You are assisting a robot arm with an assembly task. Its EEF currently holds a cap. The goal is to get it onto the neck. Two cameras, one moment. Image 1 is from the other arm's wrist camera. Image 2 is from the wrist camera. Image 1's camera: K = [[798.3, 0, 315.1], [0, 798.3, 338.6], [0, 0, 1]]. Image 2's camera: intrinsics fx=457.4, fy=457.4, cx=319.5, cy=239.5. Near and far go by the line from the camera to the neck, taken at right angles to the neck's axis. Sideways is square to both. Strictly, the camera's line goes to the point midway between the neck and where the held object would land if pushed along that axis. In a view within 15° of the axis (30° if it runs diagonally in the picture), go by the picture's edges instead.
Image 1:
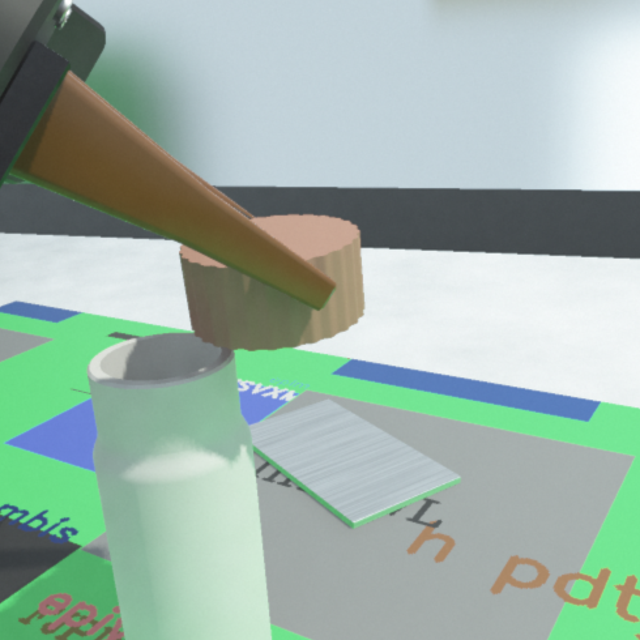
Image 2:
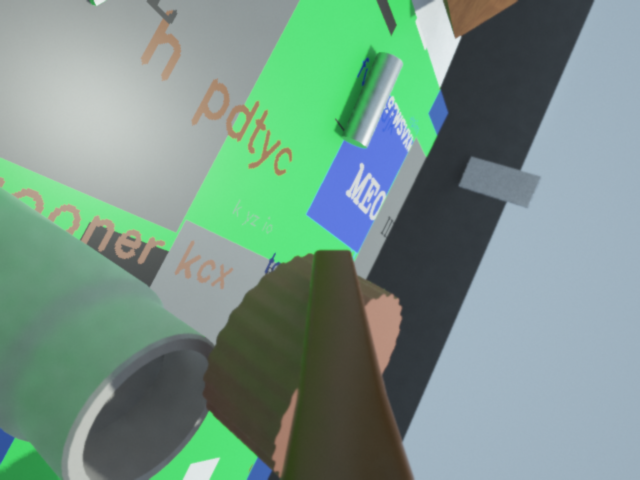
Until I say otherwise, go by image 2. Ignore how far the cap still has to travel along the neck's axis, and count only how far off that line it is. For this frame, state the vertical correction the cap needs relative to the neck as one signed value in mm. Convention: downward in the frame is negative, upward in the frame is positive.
-26 mm
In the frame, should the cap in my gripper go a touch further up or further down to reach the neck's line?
down
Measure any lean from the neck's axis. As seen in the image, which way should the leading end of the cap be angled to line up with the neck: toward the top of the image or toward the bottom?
bottom
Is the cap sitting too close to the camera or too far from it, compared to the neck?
Too far
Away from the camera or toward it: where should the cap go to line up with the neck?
Toward it
